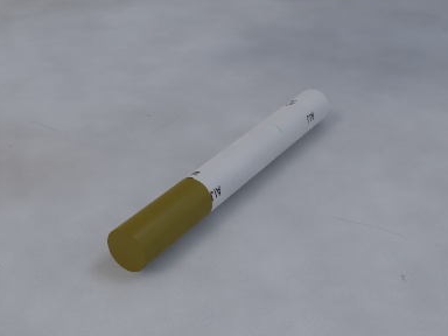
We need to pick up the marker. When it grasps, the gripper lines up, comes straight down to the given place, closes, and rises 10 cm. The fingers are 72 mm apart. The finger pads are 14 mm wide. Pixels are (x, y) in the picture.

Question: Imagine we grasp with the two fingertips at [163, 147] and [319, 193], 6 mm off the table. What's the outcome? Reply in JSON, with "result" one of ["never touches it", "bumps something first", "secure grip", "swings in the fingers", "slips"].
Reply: {"result": "secure grip"}
